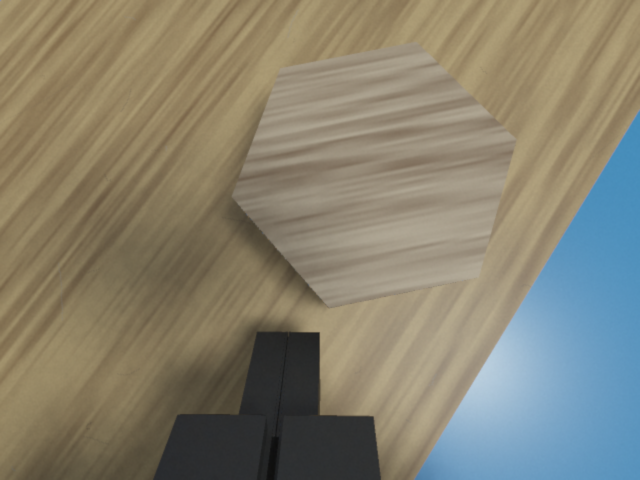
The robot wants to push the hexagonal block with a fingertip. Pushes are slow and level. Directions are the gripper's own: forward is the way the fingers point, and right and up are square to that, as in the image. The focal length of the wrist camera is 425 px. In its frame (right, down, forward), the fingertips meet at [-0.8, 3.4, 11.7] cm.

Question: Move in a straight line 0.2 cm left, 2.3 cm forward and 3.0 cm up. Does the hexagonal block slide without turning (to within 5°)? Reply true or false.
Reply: false

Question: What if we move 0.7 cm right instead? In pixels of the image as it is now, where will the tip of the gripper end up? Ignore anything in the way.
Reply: [314, 364]

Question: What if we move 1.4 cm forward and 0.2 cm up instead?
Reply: [293, 325]

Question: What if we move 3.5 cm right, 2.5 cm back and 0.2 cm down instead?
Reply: [439, 454]
